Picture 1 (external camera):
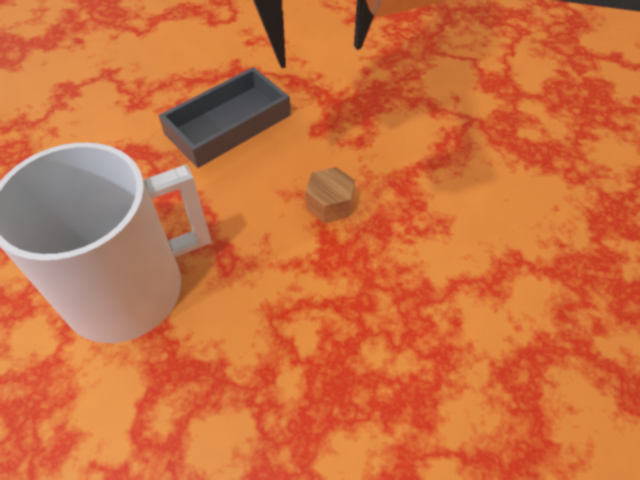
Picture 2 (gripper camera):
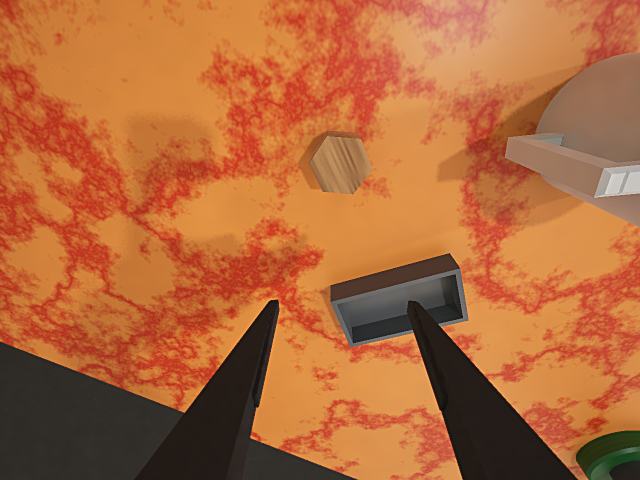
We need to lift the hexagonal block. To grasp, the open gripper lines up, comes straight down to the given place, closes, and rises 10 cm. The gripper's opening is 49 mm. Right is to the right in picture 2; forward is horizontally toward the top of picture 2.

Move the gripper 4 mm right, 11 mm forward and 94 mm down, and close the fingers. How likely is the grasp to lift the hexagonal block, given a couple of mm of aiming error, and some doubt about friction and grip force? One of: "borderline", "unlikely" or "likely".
unlikely
